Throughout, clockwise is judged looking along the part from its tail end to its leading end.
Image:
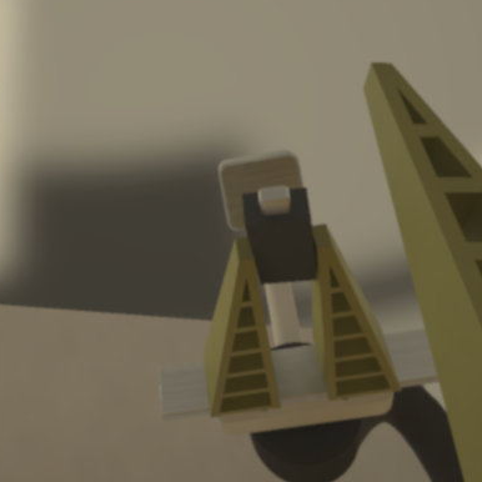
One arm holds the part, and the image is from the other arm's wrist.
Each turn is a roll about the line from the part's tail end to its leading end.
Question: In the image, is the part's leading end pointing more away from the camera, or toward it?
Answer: Toward
